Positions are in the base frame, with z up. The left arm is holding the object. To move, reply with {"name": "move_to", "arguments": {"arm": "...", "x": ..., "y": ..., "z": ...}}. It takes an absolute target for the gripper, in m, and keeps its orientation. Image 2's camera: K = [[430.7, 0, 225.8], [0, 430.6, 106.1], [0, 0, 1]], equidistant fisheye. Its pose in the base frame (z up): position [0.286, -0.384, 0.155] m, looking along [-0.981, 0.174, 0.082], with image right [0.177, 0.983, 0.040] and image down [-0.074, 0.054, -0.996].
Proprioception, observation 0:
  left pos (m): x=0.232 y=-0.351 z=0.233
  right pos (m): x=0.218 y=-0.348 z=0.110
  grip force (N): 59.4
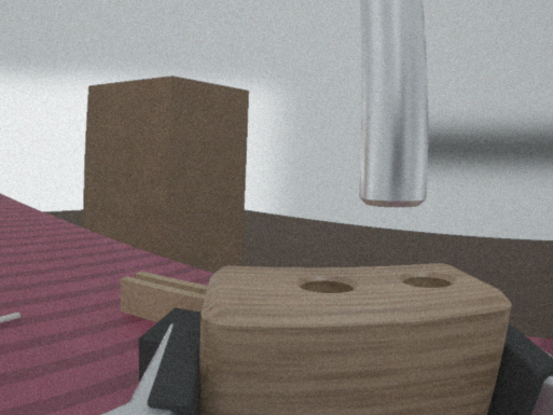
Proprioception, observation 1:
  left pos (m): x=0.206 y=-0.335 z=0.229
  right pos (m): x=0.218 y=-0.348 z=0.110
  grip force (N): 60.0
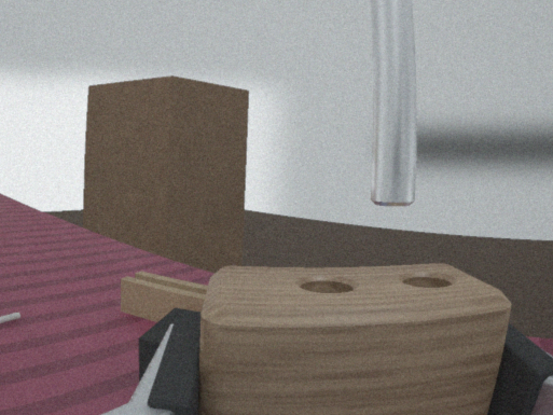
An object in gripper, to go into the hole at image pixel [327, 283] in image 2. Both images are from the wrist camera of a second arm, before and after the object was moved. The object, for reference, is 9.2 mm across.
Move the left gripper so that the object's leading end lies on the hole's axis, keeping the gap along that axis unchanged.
{"name": "move_to", "arguments": {"arm": "left", "x": 0.215, "y": -0.353, "z": 0.229}}
